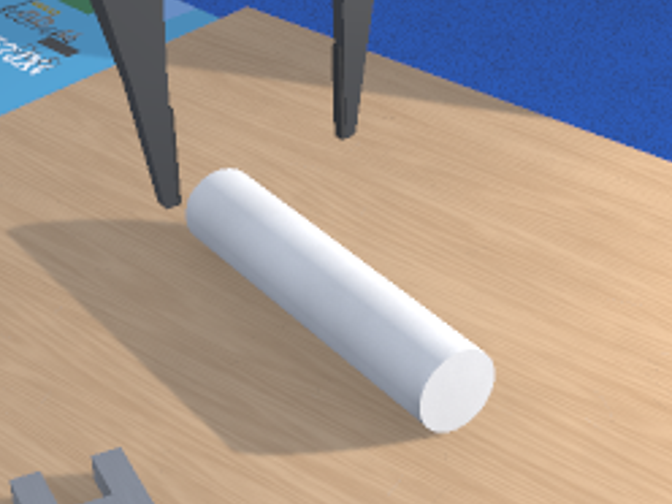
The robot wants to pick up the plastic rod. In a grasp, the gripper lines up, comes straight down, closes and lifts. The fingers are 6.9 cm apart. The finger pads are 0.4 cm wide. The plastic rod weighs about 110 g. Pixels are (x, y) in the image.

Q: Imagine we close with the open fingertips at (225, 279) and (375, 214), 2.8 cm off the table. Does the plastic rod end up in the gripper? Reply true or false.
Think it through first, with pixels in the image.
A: Way in: clear.
The fingers overlap it by 0.4 cm from their tips.
They meet a corner or a slope.
That's too steep for friction to hold.
Answer: false
